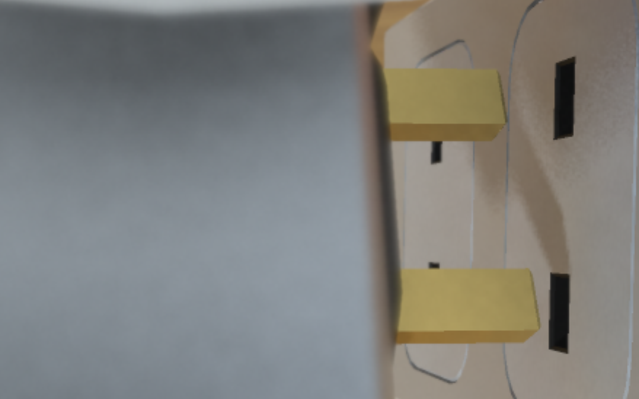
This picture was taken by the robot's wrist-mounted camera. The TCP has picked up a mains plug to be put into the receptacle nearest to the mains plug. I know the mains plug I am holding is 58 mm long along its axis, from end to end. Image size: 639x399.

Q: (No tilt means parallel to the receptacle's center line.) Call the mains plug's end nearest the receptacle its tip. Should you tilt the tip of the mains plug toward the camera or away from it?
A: toward
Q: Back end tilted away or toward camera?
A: toward
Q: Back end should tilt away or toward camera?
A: away
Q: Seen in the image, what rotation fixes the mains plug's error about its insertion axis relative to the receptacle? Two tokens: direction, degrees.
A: clockwise 22
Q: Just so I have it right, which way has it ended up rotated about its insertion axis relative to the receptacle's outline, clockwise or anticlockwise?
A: Anticlockwise
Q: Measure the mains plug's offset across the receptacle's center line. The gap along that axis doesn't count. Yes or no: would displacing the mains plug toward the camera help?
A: No
